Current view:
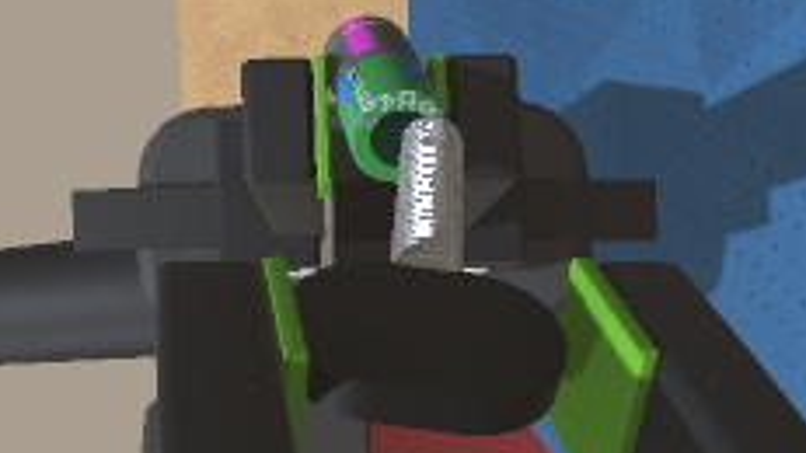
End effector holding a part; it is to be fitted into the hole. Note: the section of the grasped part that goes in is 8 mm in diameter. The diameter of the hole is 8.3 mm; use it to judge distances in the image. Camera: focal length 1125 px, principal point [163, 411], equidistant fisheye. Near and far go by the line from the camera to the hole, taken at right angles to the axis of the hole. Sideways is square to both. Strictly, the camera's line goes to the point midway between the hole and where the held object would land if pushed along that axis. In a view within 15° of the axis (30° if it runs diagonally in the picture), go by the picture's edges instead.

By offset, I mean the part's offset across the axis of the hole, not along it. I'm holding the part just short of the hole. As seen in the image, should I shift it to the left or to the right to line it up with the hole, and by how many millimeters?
To the left, 3.4 mm
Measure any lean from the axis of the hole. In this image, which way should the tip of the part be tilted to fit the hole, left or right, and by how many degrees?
Left, 12 degrees
